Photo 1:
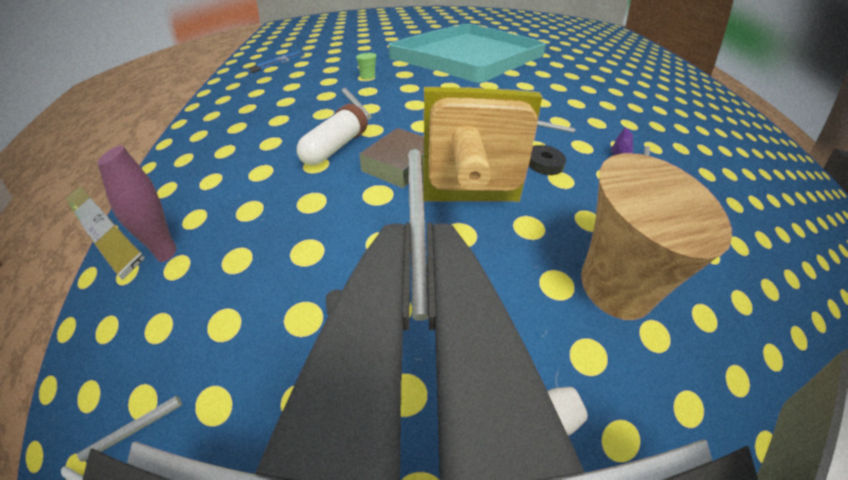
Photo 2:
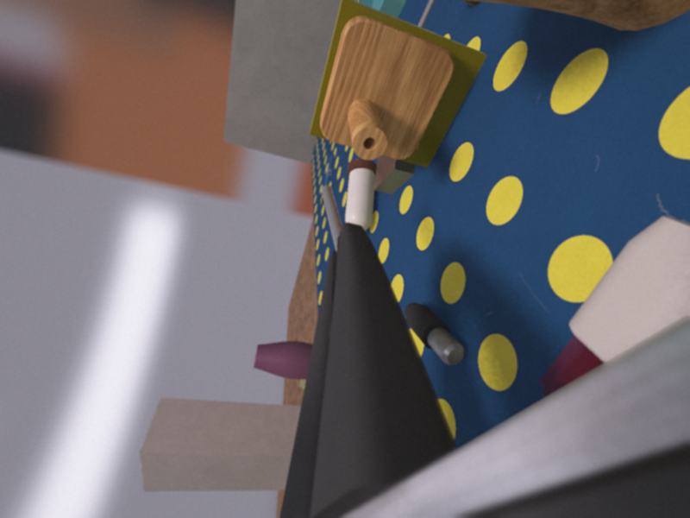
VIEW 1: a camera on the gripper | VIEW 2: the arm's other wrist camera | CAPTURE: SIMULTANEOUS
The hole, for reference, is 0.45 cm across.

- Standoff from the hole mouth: 0 mm
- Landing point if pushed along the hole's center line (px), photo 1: (414, 153)
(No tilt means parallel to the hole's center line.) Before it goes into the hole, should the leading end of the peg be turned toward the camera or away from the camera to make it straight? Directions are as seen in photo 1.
away
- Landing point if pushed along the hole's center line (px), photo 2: (326, 189)
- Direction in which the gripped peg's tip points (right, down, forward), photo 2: [-0.20, -0.69, 0.69]
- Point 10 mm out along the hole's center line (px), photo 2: (373, 156)
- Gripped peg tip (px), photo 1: (414, 153)
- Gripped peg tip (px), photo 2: (326, 189)
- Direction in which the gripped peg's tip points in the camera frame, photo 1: [-0.04, -0.81, 0.58]
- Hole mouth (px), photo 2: (369, 144)
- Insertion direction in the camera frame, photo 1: [-0.02, -0.73, 0.69]
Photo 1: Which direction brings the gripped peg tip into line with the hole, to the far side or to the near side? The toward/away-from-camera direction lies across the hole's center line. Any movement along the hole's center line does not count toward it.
Far side
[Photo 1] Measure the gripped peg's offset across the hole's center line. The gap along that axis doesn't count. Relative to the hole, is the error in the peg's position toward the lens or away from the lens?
Toward the lens
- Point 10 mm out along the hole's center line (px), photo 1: (478, 192)
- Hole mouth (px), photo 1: (474, 176)
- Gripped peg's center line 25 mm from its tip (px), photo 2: (337, 229)
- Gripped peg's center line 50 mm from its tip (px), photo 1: (419, 275)
